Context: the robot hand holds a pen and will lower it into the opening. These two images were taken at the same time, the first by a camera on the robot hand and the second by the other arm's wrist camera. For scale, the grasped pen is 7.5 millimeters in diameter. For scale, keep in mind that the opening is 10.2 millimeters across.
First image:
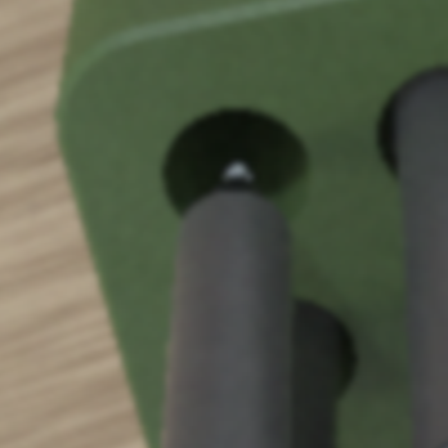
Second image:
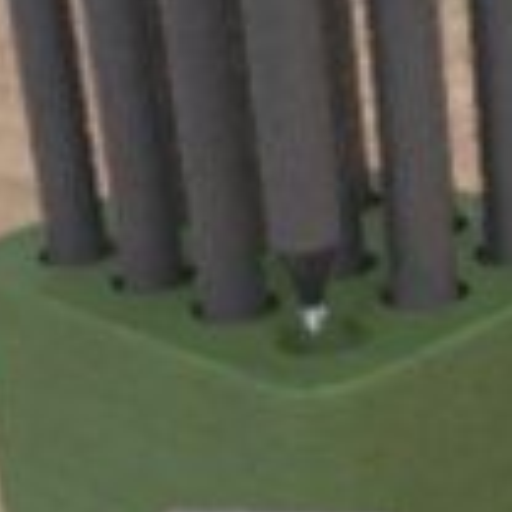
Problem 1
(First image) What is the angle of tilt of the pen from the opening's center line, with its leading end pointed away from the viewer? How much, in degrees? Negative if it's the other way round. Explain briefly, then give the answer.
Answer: If it were straight, the pen would be seen about 27° from end-on
It's seen about 27° from end-on
Its tail end leans 27 - 27 = 0°
Final answer: 0

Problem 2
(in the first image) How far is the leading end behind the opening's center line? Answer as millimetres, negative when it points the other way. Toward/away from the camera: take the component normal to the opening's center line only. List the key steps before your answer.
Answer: The first image: leading end at [238, 170], opening at [237, 175]
The second image: leading end at [315, 329], opening at [324, 337]
Let g be the gap along the axis, d the offset away from the first image's camera, and s the offset to the right in the first image
s ≈ 0.1 mm
In the first image it looks -0.3 mm out along the axis: 0.46 g + 0.89 d = -0.3
In the second image it looks 1.0 mm out along the axis: 0.92 g + 0.16 d + 0.36 s = 1.0
Solving: g = 1.2 mm, d = -1.0 mm
Final answer: -1.0
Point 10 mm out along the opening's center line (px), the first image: [234, 246]
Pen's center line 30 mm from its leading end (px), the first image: [227, 406]
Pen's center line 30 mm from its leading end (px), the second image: [285, 52]
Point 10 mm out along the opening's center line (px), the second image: [315, 249]
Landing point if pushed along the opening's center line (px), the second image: [316, 339]
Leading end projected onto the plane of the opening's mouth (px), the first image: [238, 162]
